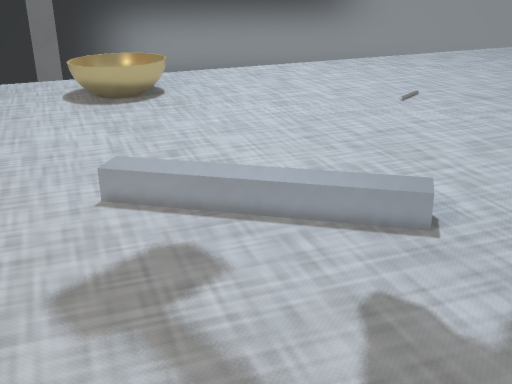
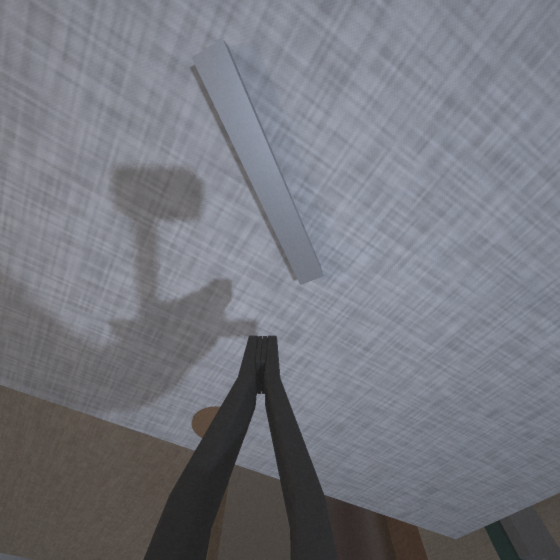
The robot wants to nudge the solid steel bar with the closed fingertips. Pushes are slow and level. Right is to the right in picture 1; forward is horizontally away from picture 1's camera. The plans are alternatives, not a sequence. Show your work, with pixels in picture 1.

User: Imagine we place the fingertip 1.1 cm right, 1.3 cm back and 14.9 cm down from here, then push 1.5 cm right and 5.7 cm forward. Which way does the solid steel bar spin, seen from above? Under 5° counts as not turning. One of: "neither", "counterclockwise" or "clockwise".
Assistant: Center of mass: (259, 190)
Path: (369, 224) to (376, 185)
Looking along the push, its line passes 6.8 cm right of the center of mass.
Pushing on the right turns it counterclockwise.
Answer: counterclockwise

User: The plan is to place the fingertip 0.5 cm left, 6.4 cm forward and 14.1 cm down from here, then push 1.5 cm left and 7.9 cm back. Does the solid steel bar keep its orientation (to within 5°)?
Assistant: Center of mass: (259, 190)
Path: (322, 164) to (310, 213)
Looking along the push, its line passes 3.5 cm left of the center of mass.
Pushing on the left turns it clockwise.
Answer: No.

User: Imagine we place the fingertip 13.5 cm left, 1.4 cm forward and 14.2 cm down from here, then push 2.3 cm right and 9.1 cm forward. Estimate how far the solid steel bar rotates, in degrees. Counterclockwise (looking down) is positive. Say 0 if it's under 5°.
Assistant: Center of mass: (259, 190)
Path: (104, 196) to (168, 148)
Looking along the push, its line passes 8.1 cm left of the center of mass.
Pushing on the left turns it clockwise.
Answer: -32

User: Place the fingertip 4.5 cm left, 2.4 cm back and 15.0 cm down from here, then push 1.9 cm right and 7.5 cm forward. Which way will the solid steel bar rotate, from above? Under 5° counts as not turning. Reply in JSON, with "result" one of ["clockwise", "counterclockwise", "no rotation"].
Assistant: Center of mass: (259, 190)
Path: (263, 235) to (292, 183)
Looking along the push, its line passes 1.6 cm right of the center of mass.
Pushing on the right turns it counterclockwise.
Answer: {"result": "counterclockwise"}

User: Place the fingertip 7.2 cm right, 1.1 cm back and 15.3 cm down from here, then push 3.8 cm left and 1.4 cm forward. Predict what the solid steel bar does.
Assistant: Center of mass: (259, 190)
Path: (481, 227) to (403, 217)
Looking along the push, its line passes 0.1 cm left of the center of mass.
That leaves almost no lever to turn it.
Answer: It slides along with almost no turn.

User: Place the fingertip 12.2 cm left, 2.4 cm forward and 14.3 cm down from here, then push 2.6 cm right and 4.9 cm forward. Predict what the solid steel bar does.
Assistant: Center of mass: (259, 190)
Path: (130, 191) to (184, 164)
Looking along the push, its line passes 6.1 cm left of the center of mass.
Pushing on the left turns it clockwise.
Answer: It slides, and turns clockwise by about 25° (seen from above).
